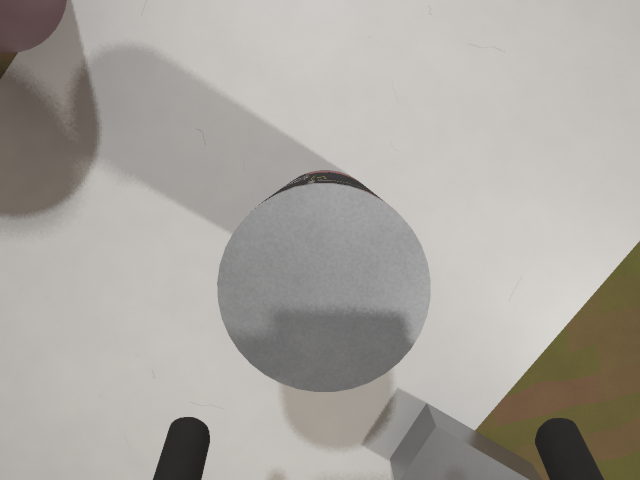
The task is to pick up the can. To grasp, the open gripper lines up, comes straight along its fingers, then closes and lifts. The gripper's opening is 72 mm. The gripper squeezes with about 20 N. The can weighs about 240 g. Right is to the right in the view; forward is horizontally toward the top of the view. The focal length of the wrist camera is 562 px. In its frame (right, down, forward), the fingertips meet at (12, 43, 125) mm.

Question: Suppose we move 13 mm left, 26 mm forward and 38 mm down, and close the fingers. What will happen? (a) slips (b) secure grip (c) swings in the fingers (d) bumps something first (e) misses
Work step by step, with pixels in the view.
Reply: Open fingertips: (189, 279) and (442, 279)
Their height above the table: 113 mm
Way in: clear.
The fingers overlap it by 24 mm from their tips.
Width at the pads: 52 mm
Once gripped, the pads press on it head-on.
Weight: about 240 g
Center of mass: (324, 247)
The pads can hold that.
Answer: b
